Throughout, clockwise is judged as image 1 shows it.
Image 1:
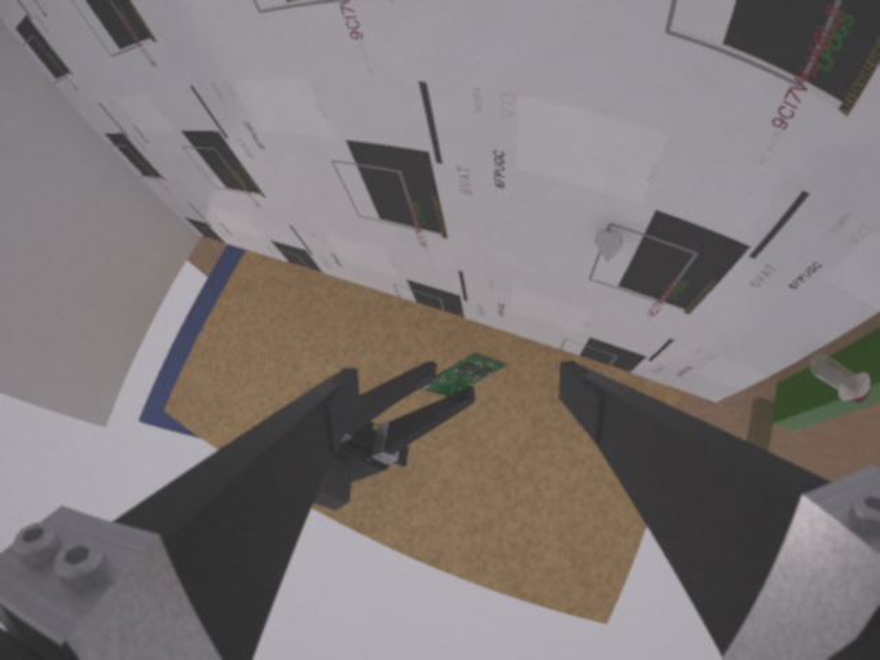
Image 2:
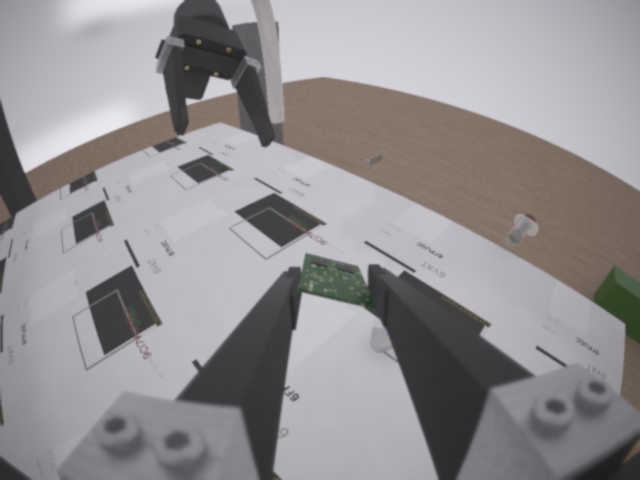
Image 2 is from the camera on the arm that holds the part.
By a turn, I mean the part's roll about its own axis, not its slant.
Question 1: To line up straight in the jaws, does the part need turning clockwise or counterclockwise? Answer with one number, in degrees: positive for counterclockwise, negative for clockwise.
-16
